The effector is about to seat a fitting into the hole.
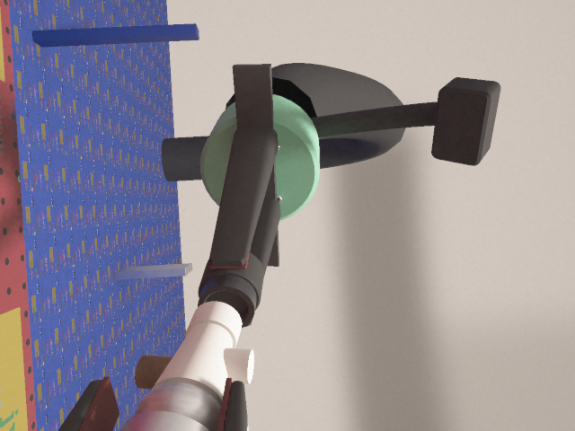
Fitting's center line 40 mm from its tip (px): (179, 425)
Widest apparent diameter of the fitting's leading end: 47 px
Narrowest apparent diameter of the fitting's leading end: 35 px

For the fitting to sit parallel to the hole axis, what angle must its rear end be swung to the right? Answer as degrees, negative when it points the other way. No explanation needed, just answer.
4
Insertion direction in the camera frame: [0.05, -0.49, 0.87]
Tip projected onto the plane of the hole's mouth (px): (228, 279)
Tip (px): (218, 319)
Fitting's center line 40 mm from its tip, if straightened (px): (190, 427)
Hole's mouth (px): (226, 309)
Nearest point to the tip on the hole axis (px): (216, 351)
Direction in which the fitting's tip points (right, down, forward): [0.13, -0.48, 0.87]
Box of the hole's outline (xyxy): [204, 291, 247, 325]

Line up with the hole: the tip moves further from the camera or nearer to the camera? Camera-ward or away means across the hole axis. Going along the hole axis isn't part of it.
Further

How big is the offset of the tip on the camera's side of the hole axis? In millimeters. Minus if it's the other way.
14
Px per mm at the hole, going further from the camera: 2.0
